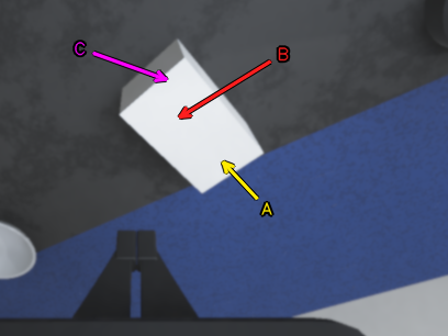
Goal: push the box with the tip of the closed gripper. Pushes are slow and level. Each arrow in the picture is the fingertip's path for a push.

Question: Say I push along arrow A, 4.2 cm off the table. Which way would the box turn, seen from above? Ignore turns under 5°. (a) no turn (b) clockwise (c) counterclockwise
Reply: a
